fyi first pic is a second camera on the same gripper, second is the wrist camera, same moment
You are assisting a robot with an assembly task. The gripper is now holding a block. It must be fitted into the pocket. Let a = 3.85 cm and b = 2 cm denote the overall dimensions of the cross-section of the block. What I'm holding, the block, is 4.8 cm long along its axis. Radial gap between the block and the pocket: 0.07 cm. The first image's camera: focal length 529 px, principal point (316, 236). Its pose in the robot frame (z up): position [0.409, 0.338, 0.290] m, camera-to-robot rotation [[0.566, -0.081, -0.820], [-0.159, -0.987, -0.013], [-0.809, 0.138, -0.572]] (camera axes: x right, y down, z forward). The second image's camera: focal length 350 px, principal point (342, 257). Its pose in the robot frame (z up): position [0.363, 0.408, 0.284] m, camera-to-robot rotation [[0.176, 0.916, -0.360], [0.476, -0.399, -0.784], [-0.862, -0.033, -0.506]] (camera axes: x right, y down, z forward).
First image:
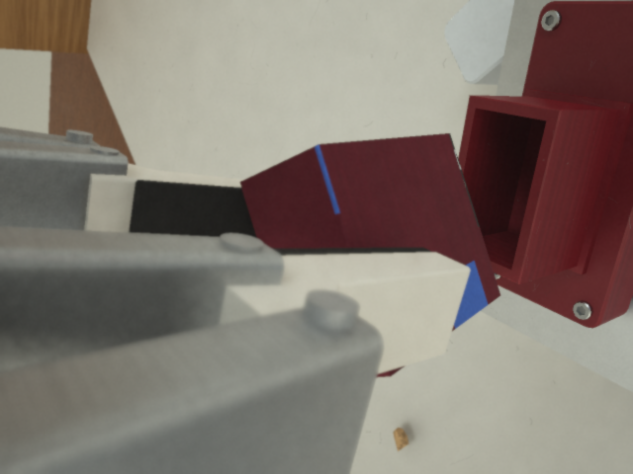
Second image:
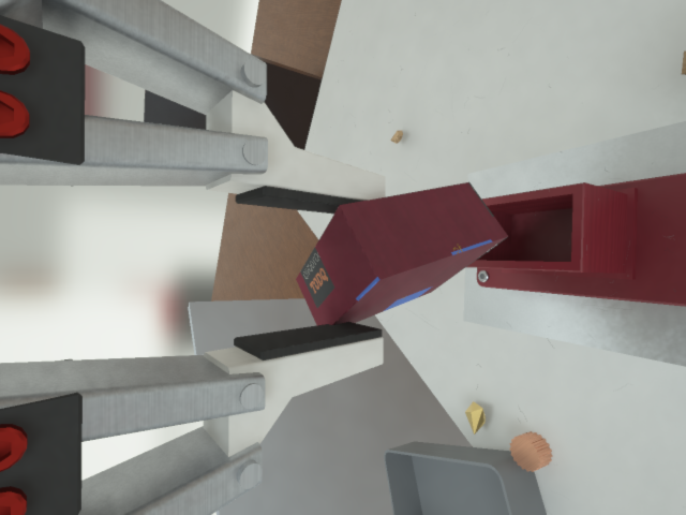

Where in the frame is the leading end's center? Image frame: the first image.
(437, 224)
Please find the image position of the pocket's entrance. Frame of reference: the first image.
(493, 188)
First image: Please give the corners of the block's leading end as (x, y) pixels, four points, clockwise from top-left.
(380, 161), (450, 133), (501, 295), (425, 307)
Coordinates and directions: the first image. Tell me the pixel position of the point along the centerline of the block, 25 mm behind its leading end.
(381, 245)
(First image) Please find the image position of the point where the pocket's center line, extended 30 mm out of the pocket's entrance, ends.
(416, 199)
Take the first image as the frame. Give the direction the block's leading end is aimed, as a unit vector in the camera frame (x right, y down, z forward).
[0.63, -0.19, 0.76]
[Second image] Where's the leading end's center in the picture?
(449, 242)
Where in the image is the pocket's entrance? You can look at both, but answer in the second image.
(513, 231)
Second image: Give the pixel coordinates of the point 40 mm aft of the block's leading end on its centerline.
(353, 271)
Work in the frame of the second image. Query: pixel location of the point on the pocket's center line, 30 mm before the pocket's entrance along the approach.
(455, 224)
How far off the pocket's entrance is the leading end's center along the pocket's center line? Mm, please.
27 mm
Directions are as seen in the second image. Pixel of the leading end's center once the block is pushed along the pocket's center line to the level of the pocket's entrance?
(500, 246)
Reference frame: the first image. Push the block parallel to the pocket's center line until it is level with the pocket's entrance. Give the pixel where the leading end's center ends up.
(506, 212)
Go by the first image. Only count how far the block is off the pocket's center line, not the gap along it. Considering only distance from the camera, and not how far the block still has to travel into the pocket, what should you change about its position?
Move it farther from the camera
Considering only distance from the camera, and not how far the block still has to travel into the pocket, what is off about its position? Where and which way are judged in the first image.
It is too close to the camera
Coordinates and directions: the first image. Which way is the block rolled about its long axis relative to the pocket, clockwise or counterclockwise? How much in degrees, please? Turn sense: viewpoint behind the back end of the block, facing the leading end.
Counterclockwise, 30°
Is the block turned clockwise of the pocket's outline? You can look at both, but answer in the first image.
No.
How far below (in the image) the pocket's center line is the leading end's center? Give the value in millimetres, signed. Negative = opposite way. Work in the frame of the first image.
7
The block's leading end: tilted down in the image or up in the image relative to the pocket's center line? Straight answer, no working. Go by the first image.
Up
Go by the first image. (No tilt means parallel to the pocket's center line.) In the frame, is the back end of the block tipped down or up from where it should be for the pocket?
down
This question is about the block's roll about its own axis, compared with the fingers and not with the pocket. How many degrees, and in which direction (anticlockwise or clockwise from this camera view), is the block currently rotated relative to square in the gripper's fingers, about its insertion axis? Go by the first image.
31°, anticlockwise
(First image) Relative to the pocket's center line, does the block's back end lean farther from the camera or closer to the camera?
Closer
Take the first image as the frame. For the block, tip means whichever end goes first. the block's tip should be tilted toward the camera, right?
yes
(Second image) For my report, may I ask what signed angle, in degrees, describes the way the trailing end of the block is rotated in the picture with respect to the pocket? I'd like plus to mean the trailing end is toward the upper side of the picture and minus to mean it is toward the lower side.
-15°
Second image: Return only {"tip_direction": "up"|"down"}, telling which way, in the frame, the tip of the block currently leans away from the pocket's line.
{"tip_direction": "up"}
